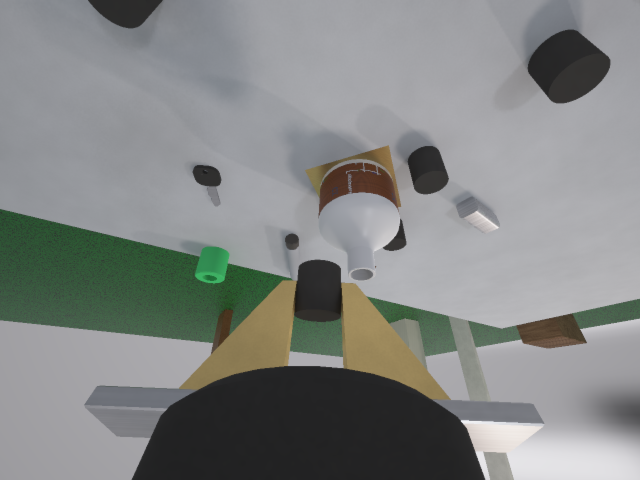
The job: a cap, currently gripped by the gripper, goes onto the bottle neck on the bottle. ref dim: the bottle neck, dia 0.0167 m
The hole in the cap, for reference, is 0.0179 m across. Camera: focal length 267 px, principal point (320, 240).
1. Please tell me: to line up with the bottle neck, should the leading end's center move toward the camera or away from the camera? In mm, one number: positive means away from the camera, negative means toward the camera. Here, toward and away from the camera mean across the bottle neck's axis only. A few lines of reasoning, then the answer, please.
Leading end at (319, 268), bottle neck at (361, 274)
Gap along the axis ≈ 12.2 mm
Pushed straight on, it lands at (320, 248)
Its miss has a component of 26.3 px toward the camera
Scale that way ≈ 0.96 px/mm
Offset = 26.3 / 0.96 = 27.4 mm
So: 27.4
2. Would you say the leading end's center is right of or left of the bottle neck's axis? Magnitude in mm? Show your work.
Leading end at (319, 268), bottle neck at (361, 274)
Gap along the axis ≈ 12.2 mm
Pushed straight on, it lands at (320, 248)
Its miss has a component of 40.5 px left
Scale that way ≈ 1.78 px/mm
Offset = 40.5 / 1.78 = 22.8 mm
So: left, 22.8 mm
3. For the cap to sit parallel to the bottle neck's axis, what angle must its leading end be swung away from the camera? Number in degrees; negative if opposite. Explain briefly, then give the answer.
If it were straight, the cap would be seen about 59° from end-on
It's seen about 66° from end-on
Its tail end leans 66 - 59 = 7° away from the camera, so its leading end points toward the camera
So: 7
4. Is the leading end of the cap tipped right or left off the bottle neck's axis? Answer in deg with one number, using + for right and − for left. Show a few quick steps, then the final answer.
Leading end at (319, 268)
20 mm back along its center line: (317, 308)
If it were straight, that would be at (318, 306)
The difference has a component of 0.6 px left
At about 2.17 px/mm, that's 0.6 / 2.17 = 0.3 mm
Its tail end leans asin(0.3 / 20) = 1° that way, so its leading end points right
So: 1
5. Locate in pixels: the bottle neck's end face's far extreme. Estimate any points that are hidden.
(361, 281)
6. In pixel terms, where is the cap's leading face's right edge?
(340, 268)
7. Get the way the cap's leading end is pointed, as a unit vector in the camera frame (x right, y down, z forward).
[0.04, -0.86, 0.51]
